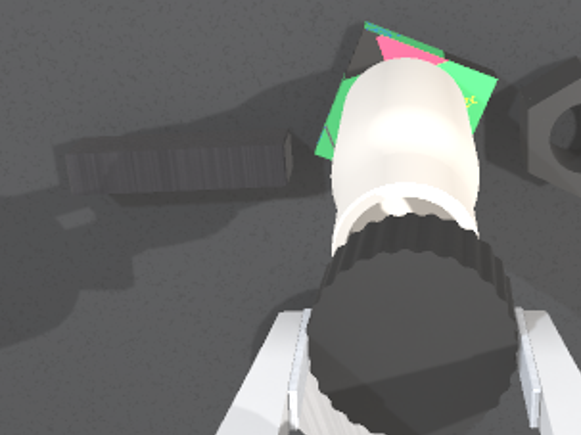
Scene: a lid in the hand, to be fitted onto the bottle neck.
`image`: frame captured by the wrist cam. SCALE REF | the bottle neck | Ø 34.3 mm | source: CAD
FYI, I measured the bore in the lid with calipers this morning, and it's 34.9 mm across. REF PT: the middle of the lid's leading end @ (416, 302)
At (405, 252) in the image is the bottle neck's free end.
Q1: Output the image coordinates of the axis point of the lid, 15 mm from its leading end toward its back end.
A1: (411, 342)
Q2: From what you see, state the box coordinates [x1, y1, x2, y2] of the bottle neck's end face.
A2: [334, 187, 477, 314]
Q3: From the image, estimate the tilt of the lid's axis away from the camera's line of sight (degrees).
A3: 30°
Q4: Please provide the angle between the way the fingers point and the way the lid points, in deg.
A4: 6°
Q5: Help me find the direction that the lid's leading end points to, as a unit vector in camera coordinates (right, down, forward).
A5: [0.05, -0.22, 0.97]
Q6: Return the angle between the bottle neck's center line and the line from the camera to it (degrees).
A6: 30°
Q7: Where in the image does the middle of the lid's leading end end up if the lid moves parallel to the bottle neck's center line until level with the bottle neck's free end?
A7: (415, 258)
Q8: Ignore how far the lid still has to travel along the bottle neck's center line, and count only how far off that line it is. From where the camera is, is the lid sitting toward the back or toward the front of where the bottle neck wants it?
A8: back
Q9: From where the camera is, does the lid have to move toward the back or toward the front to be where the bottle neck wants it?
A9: front
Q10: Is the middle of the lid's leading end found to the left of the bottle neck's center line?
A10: No
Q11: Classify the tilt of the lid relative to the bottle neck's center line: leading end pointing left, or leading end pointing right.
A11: Right
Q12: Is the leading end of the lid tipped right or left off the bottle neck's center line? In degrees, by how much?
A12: Right, 4°
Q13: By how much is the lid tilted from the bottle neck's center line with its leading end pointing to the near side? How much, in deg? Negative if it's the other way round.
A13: -4
